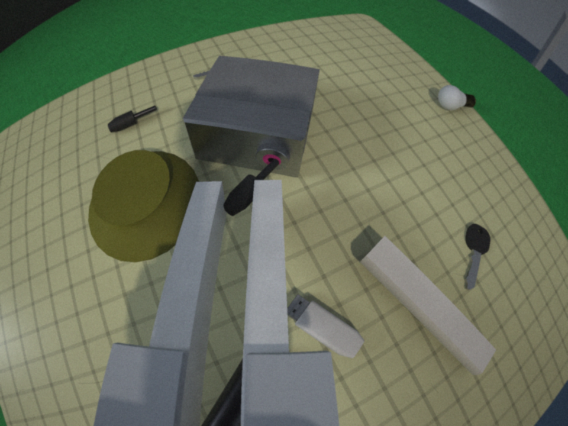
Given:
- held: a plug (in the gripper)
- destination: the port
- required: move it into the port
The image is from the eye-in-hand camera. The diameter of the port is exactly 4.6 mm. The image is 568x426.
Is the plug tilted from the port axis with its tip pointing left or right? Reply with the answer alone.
Right
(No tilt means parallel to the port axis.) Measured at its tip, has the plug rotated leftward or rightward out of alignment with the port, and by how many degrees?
Rightward, 25°
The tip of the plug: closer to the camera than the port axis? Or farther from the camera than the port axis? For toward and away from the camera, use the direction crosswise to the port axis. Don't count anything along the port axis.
Closer
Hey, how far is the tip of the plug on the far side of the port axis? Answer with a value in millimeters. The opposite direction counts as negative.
-3
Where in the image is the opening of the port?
[271, 160]
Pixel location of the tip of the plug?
[277, 161]
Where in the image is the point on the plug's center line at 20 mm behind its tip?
[252, 185]
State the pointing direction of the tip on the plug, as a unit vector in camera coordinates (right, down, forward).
[0.59, -0.69, 0.42]
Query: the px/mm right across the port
1.9
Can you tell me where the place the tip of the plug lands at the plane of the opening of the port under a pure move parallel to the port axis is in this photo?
[277, 158]
